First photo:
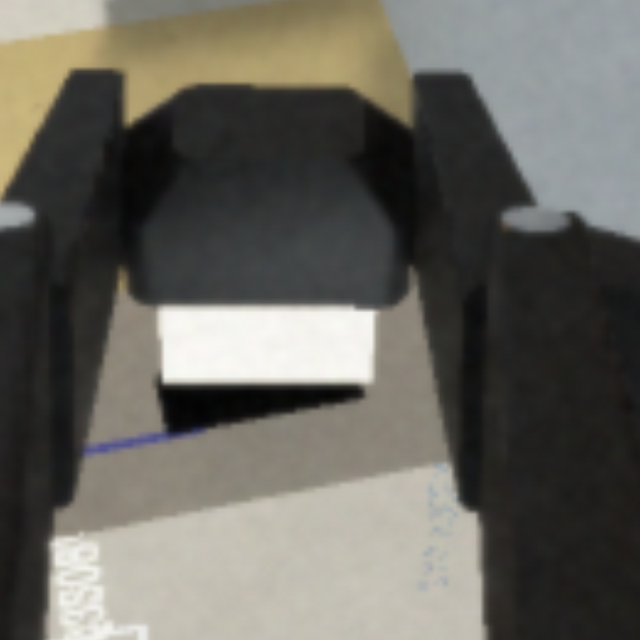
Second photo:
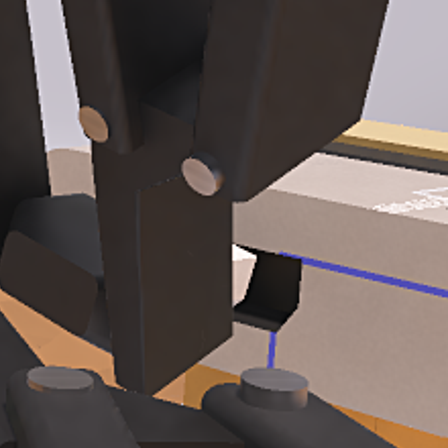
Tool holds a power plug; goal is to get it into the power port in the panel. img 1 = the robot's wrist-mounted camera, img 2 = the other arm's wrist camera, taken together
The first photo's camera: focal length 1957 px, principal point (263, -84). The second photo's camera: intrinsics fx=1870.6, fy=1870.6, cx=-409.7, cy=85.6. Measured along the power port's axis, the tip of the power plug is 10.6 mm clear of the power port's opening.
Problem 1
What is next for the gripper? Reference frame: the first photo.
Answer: Turn the power plug 13° counterclockwise, as seen from its tail end. Shift the power plug 1.2 mm left and 4.1 mm away from the camera. Then slide it straight in.
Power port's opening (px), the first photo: (254, 372)
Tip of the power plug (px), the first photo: (267, 338)
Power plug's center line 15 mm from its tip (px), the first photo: (268, 234)
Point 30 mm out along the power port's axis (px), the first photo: (255, 168)
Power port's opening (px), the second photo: (237, 283)
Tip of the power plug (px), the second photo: (190, 261)
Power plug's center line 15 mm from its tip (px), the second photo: (119, 271)
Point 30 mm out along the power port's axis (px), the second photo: (97, 306)
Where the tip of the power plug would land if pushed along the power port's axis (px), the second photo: (238, 254)
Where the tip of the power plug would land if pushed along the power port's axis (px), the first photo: (267, 405)

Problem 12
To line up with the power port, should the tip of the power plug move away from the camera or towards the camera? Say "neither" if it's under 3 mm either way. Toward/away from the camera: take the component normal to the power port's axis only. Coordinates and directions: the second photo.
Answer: neither

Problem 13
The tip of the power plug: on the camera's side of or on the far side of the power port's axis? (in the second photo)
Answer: Camera's side
